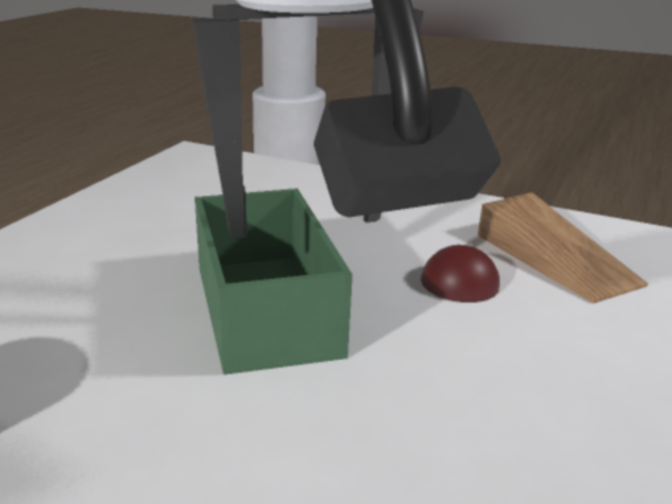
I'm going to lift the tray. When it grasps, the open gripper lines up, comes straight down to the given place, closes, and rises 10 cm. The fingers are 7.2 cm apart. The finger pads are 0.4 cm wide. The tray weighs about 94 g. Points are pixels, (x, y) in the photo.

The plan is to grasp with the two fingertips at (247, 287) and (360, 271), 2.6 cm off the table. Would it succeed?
Yes.
